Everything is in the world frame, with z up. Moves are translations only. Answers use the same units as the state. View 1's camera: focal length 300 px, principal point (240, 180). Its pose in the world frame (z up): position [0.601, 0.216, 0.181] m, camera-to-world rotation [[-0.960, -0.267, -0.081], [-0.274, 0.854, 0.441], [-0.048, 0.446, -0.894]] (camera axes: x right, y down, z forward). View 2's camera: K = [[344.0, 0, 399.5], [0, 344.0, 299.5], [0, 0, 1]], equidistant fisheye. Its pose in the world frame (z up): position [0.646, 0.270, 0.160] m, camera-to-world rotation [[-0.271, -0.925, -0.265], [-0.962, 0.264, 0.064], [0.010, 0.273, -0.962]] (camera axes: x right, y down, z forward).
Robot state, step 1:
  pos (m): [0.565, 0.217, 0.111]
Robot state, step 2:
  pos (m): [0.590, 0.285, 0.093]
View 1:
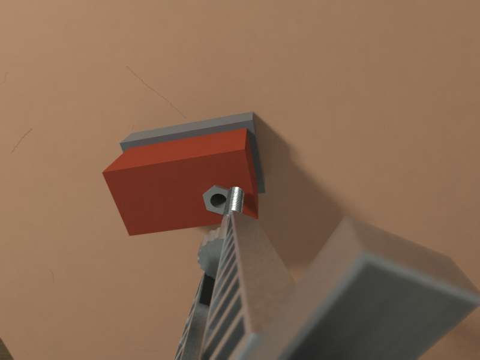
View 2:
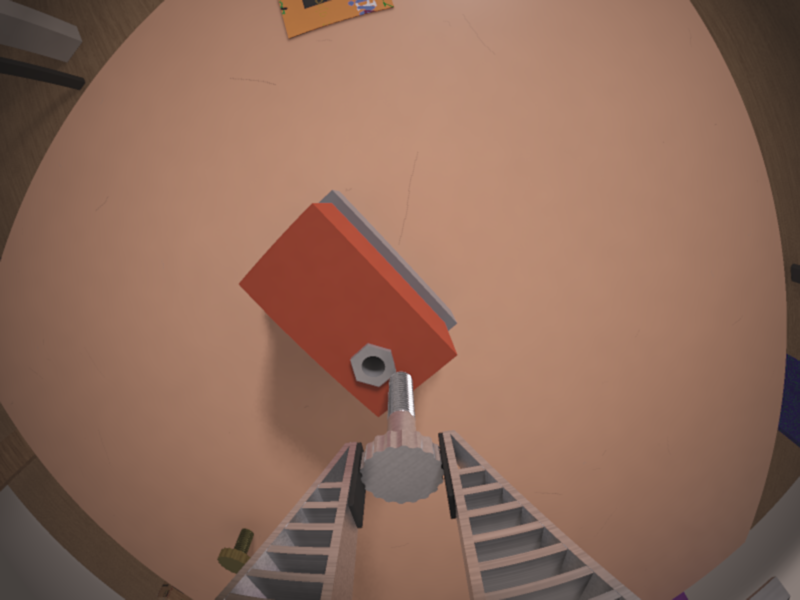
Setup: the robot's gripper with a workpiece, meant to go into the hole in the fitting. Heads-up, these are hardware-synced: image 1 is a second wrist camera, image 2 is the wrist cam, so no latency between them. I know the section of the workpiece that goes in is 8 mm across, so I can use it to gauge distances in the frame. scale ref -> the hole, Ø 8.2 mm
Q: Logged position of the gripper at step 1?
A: [0.565, 0.217, 0.111]
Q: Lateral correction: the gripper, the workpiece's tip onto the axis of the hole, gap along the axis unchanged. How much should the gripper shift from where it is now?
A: [0.007, 0.008, 0.000]
